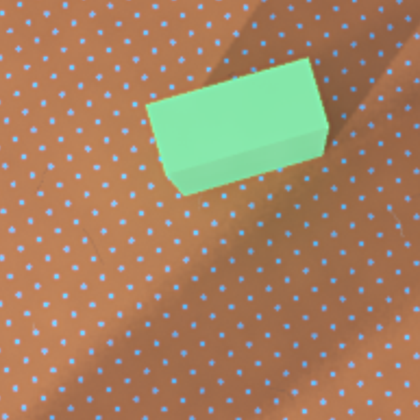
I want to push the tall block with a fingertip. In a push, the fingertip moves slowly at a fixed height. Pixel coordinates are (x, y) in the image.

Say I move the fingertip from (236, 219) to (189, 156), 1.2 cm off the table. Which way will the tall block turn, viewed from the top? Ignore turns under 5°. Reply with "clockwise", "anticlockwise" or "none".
clockwise
